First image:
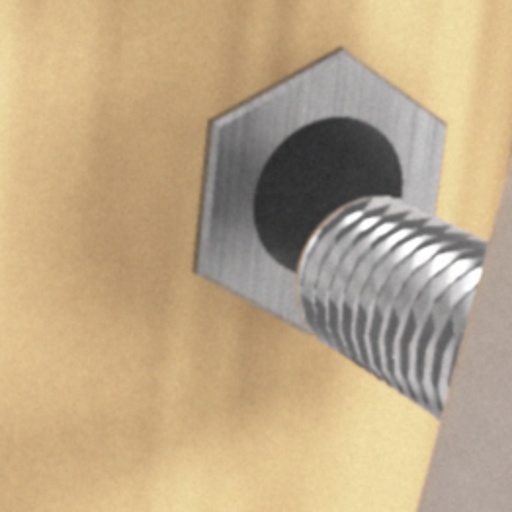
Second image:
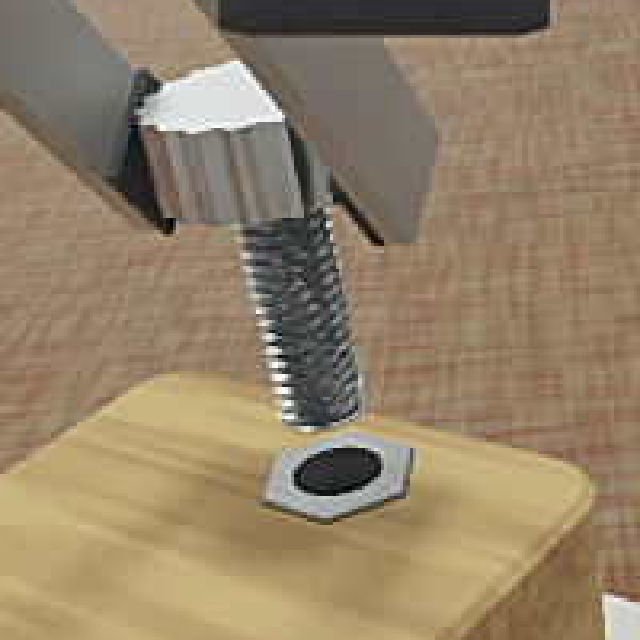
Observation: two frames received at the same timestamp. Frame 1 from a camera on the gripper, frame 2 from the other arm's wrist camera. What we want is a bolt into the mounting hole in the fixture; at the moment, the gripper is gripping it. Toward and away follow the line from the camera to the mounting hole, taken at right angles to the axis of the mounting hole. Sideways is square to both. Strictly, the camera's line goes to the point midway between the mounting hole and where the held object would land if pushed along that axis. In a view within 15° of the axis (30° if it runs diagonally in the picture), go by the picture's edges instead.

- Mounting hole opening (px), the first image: [330, 196]
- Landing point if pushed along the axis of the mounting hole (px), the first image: [292, 226]
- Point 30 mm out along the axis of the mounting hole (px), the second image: [299, 274]
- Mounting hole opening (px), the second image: [337, 470]
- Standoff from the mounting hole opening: 12 mm
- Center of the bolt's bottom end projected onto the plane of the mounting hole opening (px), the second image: [337, 484]
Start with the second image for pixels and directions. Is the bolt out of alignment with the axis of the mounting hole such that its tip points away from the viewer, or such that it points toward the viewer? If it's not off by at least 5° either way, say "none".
none
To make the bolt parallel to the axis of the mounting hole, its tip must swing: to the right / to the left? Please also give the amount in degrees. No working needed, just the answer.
1° left
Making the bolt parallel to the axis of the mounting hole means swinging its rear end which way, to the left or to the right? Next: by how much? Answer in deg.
1° right
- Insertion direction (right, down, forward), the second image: [0.15, 0.81, 0.57]
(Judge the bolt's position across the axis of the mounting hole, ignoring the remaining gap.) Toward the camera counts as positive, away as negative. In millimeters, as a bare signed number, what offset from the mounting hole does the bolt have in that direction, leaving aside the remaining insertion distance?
4
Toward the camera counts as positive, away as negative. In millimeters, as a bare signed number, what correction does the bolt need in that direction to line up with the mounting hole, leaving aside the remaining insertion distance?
-4
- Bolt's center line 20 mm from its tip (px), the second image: [294, 275]
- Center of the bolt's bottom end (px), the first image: [366, 272]
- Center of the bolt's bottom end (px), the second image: [323, 413]
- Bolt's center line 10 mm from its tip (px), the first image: [439, 314]
